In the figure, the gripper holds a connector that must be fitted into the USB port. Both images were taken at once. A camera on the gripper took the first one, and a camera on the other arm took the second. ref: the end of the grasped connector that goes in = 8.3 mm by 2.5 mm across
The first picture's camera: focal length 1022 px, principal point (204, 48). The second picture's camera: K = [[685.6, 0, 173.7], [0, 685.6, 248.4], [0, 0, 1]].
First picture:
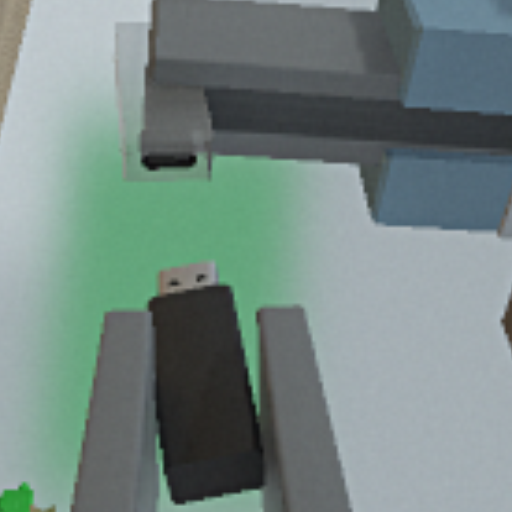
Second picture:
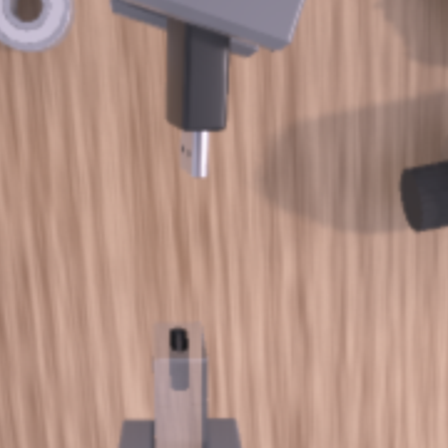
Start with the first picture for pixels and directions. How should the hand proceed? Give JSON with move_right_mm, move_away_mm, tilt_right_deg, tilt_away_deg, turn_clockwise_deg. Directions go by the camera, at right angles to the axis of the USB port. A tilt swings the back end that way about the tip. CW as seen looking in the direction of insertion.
{"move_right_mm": -0.3, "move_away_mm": 2.3, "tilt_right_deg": 0, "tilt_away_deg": 2, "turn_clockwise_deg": 12}
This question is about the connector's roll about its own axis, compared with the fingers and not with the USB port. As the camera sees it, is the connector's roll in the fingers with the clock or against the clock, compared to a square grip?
against the clock
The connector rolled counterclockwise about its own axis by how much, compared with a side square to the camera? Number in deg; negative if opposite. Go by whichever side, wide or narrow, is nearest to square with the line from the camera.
3
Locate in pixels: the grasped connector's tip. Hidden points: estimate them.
(186, 270)
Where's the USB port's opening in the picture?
(168, 161)
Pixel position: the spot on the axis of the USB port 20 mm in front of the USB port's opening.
(181, 246)
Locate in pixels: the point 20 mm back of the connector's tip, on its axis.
(202, 383)
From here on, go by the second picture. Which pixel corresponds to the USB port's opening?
(179, 339)
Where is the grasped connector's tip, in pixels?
(193, 172)
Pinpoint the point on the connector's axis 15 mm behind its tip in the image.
(196, 70)
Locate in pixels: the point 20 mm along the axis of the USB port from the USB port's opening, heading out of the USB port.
(178, 221)
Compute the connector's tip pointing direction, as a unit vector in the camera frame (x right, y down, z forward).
[-0.02, 0.95, 0.31]
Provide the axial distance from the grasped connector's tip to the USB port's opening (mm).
27.6
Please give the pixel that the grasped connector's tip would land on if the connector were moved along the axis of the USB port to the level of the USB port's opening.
(193, 338)
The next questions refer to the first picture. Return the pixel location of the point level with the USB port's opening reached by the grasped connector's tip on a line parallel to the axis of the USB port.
(168, 149)
